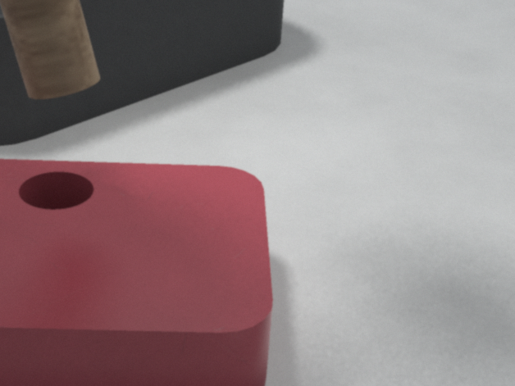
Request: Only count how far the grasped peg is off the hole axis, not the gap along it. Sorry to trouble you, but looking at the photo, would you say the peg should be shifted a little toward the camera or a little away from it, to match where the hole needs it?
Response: toward
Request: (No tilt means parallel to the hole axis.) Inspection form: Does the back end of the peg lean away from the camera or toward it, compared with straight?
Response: The back end leans 11° away from the camera.
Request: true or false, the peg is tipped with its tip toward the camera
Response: true
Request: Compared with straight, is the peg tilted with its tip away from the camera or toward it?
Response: It's tilted with its tip toward the camera.
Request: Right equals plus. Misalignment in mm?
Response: 3.4 mm
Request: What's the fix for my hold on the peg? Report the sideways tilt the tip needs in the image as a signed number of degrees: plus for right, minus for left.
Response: -12°
